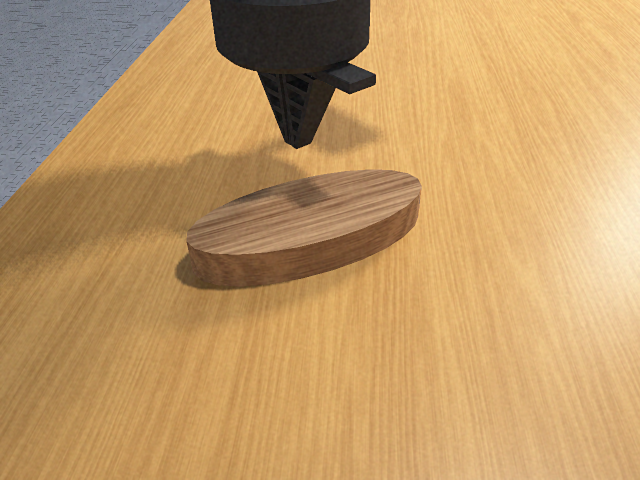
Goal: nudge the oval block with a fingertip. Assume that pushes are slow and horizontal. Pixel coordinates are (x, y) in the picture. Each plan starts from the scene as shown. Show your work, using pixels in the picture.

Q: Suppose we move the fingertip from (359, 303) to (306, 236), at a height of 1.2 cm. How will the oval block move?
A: Center of mass: (310, 223)
Looking along the push, its line passes 0.8 cm left of the center of mass.
Pushing on the left turns it clockwise.
Answer: It slides, and turns clockwise by about 10° (seen from above).

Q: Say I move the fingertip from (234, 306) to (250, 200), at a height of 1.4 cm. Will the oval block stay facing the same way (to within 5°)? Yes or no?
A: Center of mass: (310, 223)
Looking along the push, its line passes 3.5 cm left of the center of mass.
Pushing on the left turns it clockwise.
Answer: No

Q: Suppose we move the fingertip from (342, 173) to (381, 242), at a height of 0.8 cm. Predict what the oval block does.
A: Center of mass: (310, 223)
Looking along the push, its line passes 3.3 cm left of the center of mass.
Pushing on the left turns it clockwise.
Answer: It slides, and turns clockwise by about 45° (seen from above).
